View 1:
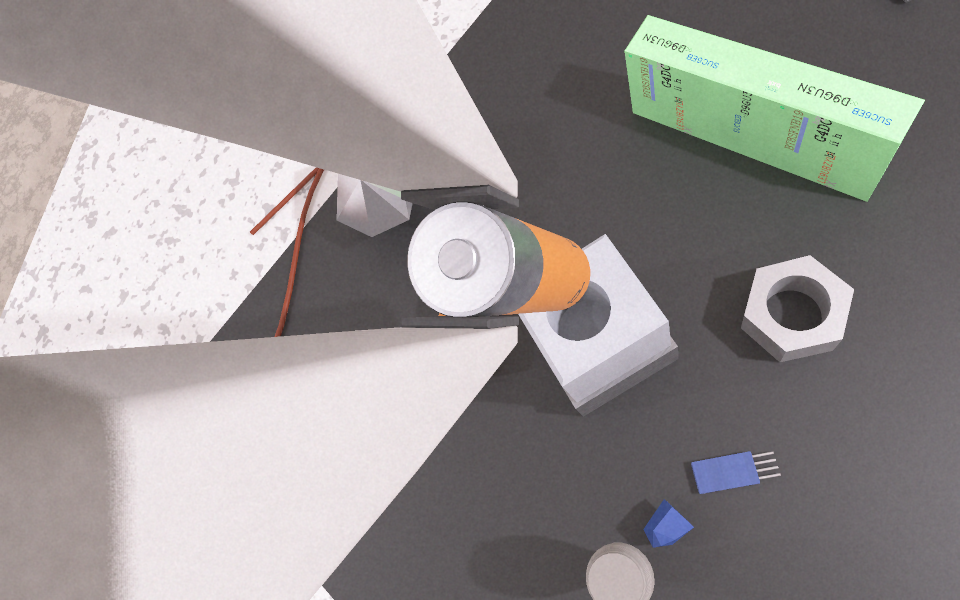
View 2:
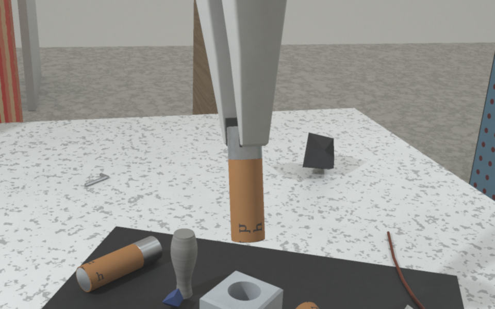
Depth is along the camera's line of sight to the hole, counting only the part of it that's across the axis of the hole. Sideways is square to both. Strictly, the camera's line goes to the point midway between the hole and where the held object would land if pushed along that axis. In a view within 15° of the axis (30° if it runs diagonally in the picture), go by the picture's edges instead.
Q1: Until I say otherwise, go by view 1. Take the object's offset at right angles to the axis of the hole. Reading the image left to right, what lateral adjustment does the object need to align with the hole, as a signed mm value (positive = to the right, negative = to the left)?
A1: +1.4 mm
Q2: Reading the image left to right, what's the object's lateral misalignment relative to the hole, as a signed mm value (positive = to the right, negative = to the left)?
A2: -1.4 mm
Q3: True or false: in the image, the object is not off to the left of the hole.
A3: False
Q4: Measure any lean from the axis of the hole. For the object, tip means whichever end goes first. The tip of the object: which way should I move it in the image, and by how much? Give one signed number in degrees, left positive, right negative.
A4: 11°
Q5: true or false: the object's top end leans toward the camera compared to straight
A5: true
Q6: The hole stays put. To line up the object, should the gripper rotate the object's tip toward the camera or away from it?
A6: Rotate the tip 15° toward the camera.
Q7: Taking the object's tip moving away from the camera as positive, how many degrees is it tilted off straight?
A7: 15°
